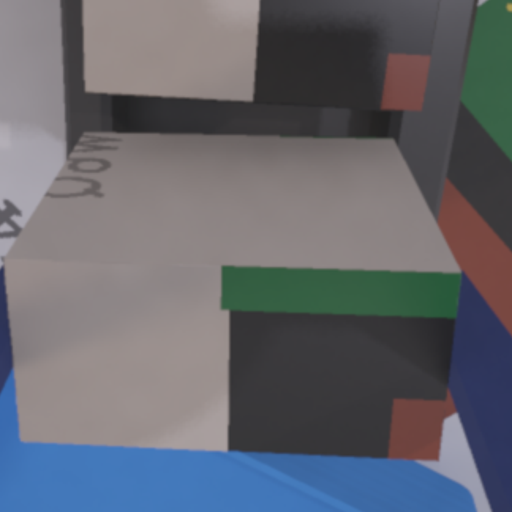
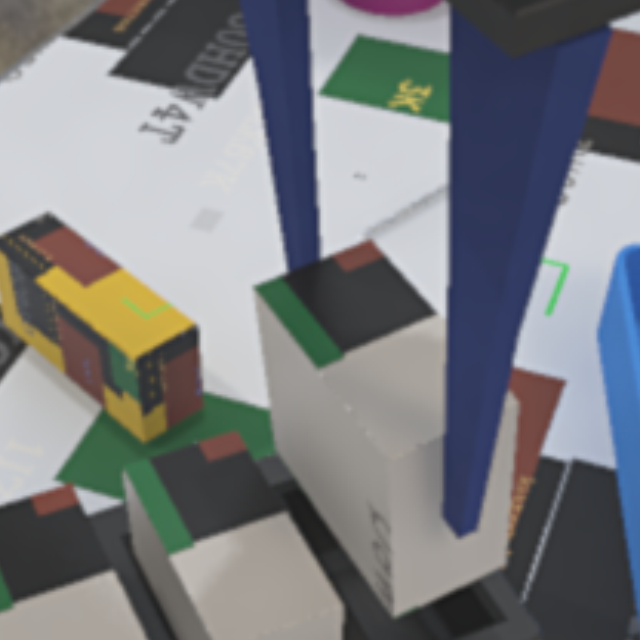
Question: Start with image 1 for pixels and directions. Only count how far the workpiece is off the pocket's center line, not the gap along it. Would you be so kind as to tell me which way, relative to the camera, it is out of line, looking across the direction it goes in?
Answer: Toward the camera
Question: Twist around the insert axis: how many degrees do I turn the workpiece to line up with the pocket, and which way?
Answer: 2.4°, clockwise
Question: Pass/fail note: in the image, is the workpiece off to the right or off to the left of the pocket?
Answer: Off to the left
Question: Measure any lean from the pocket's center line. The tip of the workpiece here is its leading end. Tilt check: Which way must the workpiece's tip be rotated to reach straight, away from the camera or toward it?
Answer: The tip must be rotated 5.8° toward the camera.
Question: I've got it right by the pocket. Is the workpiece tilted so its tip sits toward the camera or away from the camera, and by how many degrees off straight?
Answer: Tip away from the camera, 5.8°
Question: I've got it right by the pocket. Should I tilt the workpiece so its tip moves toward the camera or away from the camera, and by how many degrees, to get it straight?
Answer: Tip toward the camera, 5.8°
